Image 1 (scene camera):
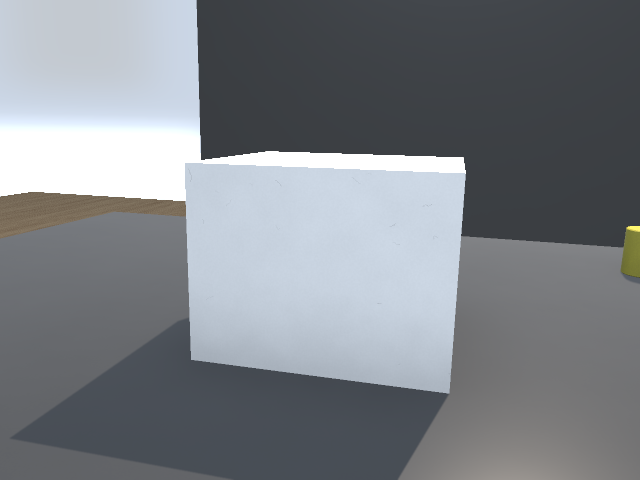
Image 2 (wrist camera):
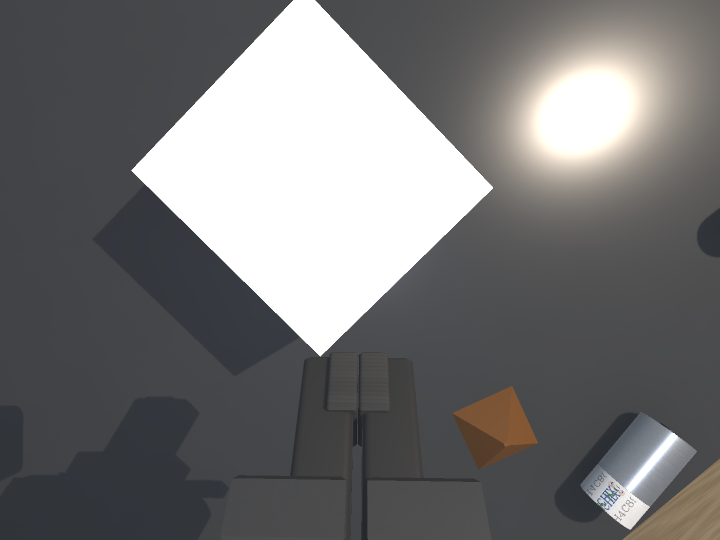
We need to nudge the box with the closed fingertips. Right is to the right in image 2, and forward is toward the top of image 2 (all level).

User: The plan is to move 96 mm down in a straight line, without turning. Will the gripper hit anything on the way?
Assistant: Yes.
